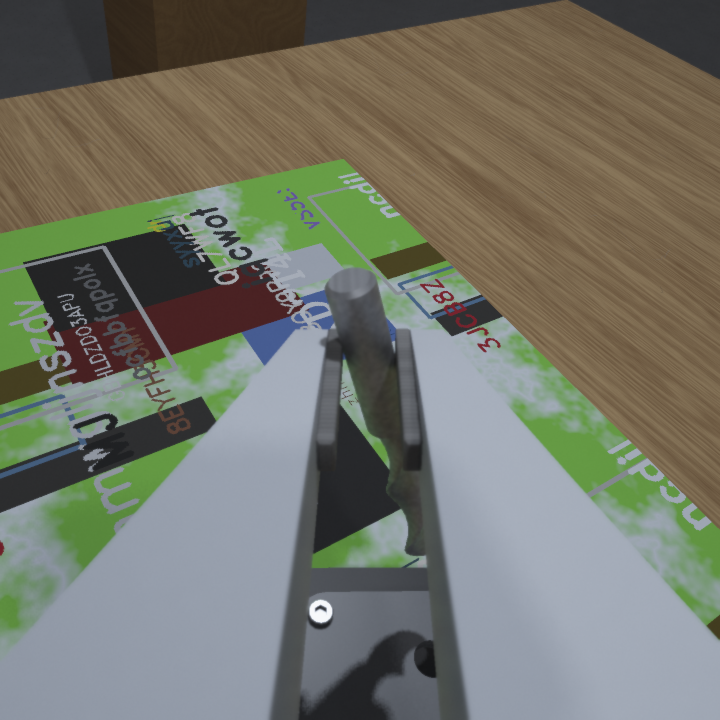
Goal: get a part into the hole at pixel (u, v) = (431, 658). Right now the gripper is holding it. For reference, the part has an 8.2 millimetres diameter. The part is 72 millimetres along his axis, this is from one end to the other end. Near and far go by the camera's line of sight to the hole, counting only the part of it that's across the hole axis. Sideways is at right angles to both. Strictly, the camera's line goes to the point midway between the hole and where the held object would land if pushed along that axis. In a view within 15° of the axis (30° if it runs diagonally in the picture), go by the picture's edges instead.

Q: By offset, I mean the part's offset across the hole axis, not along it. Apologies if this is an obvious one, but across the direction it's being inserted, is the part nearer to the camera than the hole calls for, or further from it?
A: further
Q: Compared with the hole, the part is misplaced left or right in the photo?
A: Left
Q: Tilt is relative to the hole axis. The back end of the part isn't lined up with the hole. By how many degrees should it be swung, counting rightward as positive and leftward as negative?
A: +21°
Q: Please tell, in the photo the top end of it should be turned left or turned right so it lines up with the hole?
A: right
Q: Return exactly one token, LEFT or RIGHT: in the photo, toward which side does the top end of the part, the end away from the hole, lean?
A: LEFT
